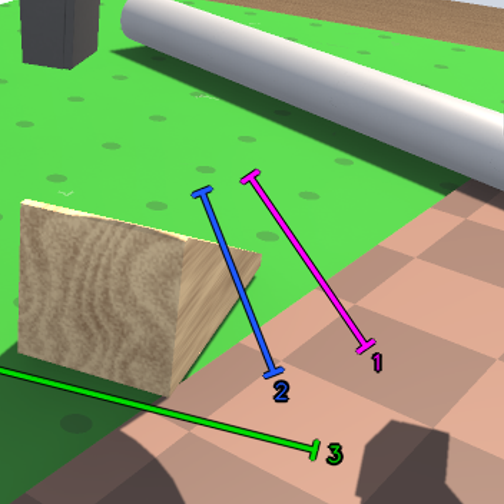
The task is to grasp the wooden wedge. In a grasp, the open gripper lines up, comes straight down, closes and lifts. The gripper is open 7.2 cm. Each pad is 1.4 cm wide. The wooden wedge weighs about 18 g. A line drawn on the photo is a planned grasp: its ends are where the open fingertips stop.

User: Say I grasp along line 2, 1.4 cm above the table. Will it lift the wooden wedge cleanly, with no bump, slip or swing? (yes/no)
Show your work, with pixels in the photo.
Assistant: Open fingertips: [202, 191] and [273, 372]
Way in: clear.
The fingers overlap it by 1.0 cm from their tips.
They meet a corner or a slope.
That's too steep for friction to hold.
Answer: no
